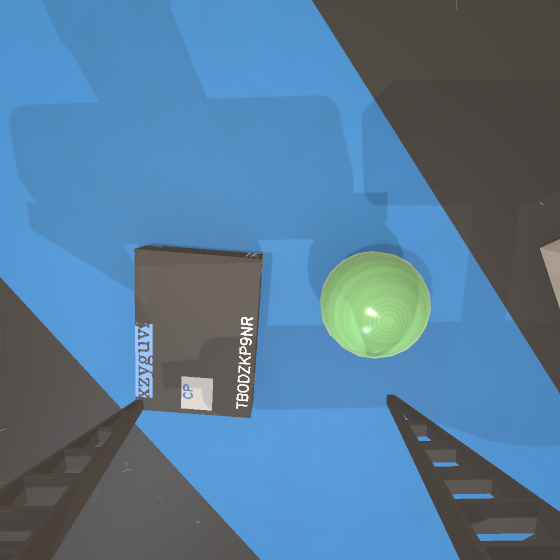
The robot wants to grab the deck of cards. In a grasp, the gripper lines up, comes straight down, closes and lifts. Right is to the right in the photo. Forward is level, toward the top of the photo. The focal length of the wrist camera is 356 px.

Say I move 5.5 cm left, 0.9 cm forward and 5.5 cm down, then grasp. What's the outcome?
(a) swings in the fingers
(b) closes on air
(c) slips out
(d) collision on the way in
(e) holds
e

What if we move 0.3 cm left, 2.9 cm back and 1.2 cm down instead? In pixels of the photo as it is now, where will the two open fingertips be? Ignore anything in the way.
(152, 443) and (369, 439)

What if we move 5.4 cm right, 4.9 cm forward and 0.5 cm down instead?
(270, 290) and (524, 284)

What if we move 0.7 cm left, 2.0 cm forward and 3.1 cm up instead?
(81, 401) and (395, 394)

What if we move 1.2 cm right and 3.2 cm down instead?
(191, 369) and (392, 364)

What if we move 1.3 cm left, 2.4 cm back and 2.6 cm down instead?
(141, 418) and (342, 414)
